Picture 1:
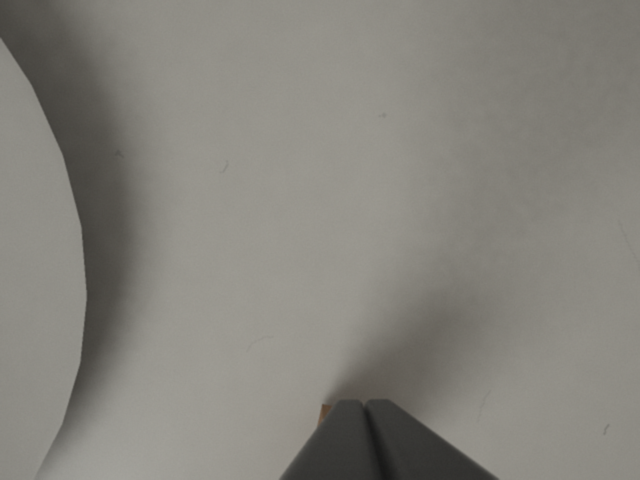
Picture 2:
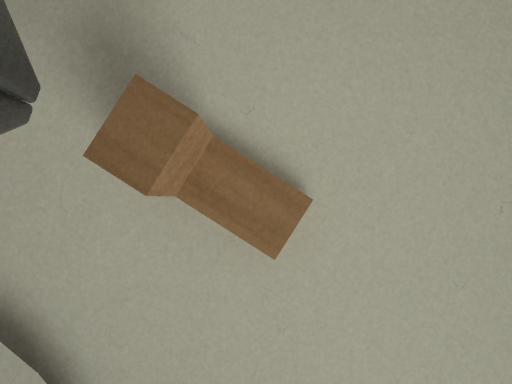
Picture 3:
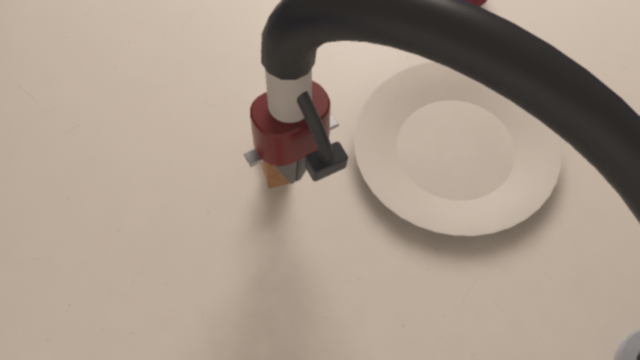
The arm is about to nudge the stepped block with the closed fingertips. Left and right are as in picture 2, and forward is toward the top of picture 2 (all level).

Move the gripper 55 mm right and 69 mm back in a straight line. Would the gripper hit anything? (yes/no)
yes
